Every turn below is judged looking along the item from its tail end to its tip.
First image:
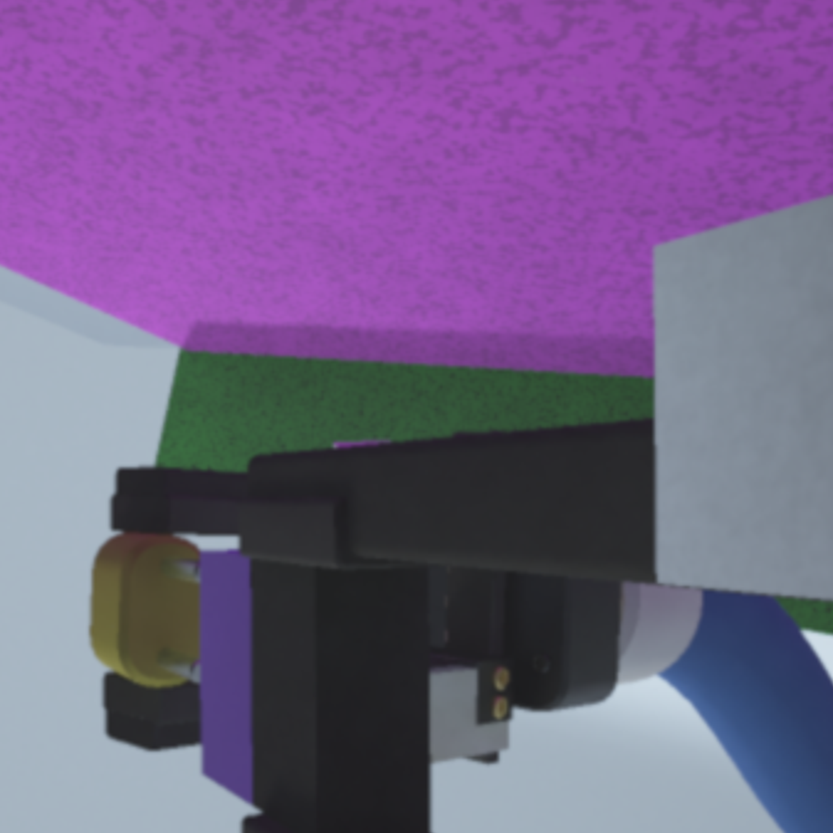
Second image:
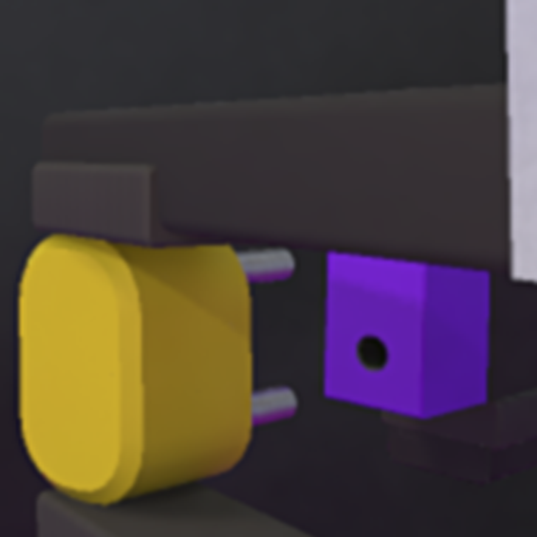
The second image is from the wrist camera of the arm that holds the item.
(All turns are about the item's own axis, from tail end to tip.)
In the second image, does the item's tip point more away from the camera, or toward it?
away
